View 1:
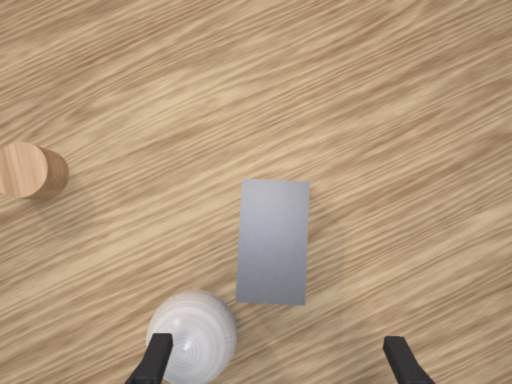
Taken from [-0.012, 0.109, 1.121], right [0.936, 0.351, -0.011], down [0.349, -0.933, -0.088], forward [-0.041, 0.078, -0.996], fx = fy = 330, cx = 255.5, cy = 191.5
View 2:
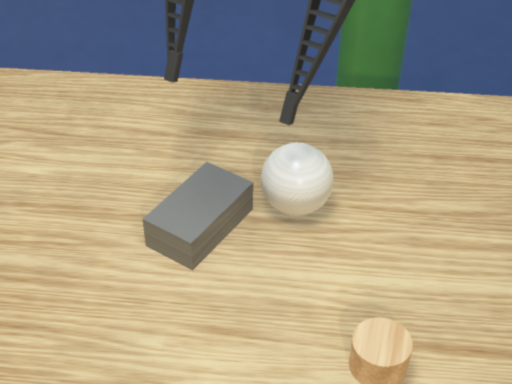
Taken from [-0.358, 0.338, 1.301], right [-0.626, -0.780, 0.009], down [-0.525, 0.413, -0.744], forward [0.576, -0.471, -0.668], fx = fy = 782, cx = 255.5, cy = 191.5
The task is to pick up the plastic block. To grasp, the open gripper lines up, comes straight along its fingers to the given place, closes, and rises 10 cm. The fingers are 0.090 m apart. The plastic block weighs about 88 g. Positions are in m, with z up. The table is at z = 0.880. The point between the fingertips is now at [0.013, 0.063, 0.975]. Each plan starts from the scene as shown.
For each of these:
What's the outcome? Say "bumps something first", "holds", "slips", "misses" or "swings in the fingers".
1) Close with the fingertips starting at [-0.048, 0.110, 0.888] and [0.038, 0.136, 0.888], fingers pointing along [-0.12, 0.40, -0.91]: holds
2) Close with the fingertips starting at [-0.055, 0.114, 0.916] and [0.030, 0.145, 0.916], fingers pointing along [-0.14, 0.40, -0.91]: misses
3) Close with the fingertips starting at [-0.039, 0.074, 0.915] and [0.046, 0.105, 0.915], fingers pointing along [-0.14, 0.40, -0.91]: misses
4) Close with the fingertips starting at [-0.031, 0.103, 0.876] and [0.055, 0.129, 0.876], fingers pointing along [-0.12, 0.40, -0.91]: bumps something first
